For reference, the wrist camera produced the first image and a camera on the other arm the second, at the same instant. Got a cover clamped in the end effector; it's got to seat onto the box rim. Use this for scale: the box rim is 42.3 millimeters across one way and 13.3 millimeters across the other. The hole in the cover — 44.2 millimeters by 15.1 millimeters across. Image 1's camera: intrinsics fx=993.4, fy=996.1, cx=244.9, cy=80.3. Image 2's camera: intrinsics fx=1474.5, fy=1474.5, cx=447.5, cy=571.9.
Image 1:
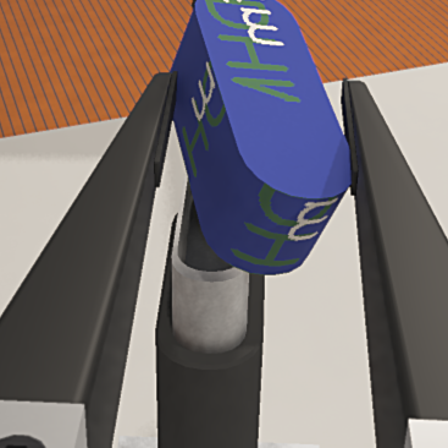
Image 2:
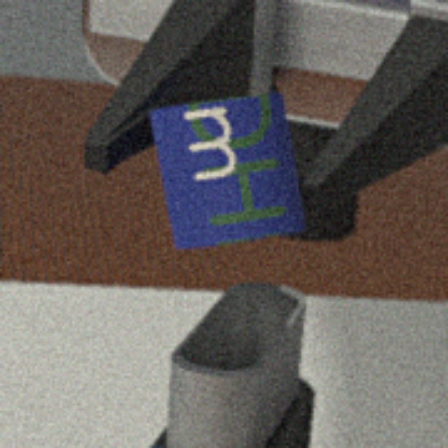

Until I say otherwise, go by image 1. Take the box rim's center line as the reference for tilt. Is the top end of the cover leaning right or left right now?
Right
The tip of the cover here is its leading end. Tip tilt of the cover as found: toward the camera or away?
As found, the tip is tilted 12° away from the camera.
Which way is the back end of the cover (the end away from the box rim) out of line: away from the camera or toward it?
Toward it
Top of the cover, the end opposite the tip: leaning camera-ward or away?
Camera-ward
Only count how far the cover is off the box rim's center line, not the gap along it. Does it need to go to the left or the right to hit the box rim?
left
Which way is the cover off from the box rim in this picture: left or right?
right
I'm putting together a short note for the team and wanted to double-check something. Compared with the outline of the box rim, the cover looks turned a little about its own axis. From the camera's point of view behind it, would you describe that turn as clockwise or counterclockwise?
Counterclockwise
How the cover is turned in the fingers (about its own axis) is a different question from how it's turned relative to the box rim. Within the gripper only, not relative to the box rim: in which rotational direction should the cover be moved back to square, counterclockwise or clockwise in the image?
Clockwise
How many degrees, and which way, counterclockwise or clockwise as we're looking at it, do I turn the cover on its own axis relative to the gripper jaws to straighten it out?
17 degrees clockwise
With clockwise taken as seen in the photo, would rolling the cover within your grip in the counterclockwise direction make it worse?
Yes
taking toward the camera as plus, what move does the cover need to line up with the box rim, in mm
-4.7 mm
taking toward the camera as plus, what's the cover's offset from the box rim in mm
+4.7 mm
